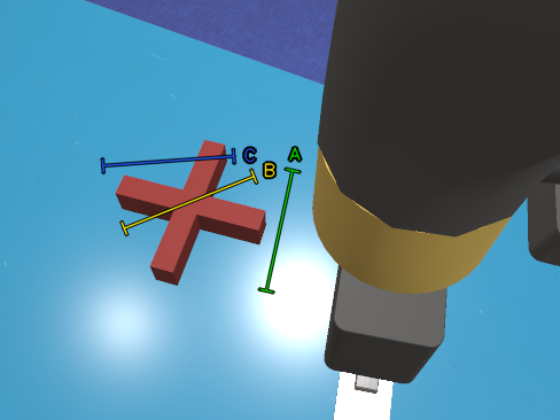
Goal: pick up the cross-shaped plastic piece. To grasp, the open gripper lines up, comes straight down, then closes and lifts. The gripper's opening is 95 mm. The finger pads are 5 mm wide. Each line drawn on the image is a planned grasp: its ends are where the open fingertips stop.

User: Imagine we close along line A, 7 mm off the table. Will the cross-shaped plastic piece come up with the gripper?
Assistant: No
